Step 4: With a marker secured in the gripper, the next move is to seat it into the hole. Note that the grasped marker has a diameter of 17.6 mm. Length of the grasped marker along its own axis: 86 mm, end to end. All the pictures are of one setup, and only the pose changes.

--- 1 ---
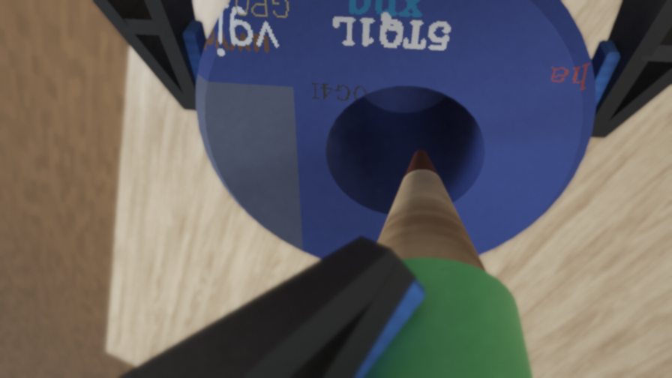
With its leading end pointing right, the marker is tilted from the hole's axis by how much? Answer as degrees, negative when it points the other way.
0
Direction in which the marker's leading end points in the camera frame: [0.12, -0.63, 0.77]

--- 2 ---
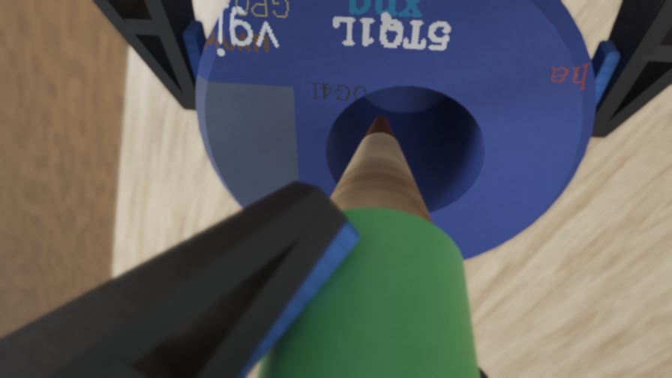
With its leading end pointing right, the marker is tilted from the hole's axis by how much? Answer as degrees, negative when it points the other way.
-1
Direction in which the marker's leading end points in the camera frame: [0.10, -0.64, 0.76]

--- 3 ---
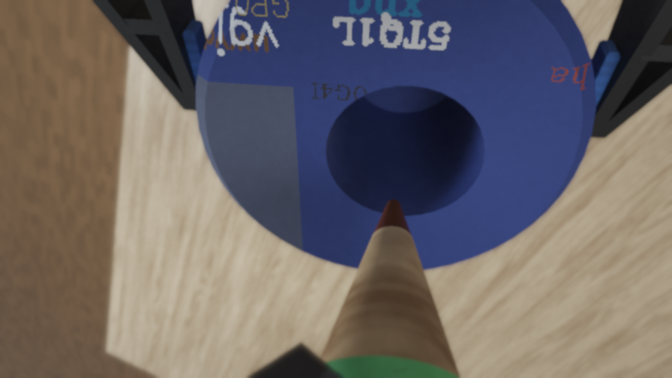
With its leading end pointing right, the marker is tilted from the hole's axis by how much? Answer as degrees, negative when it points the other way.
0
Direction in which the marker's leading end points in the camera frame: [0.12, -0.63, 0.77]

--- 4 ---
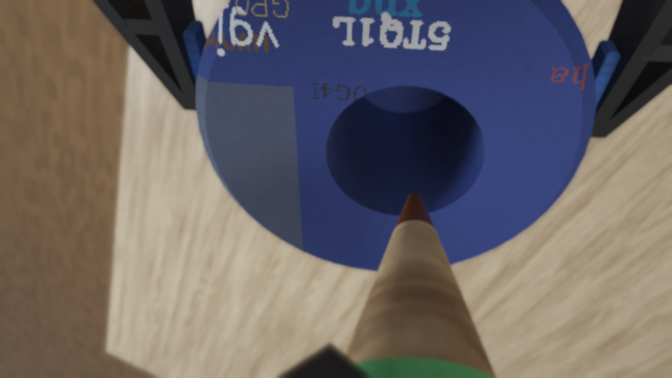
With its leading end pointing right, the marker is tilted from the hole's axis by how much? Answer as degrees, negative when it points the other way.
0
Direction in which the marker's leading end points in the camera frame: [0.12, -0.62, 0.77]

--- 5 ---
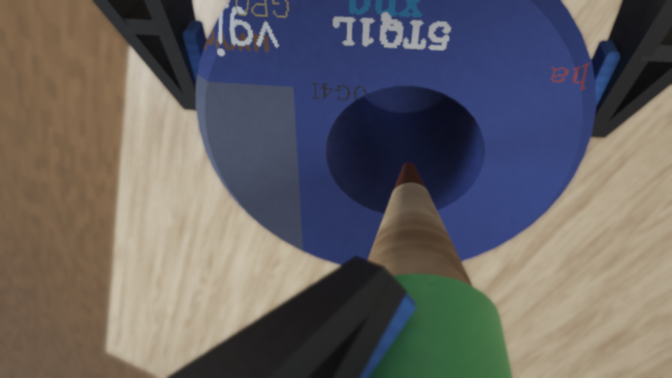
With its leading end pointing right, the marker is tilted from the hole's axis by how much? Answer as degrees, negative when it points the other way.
-2
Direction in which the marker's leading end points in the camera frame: [0.09, -0.64, 0.76]
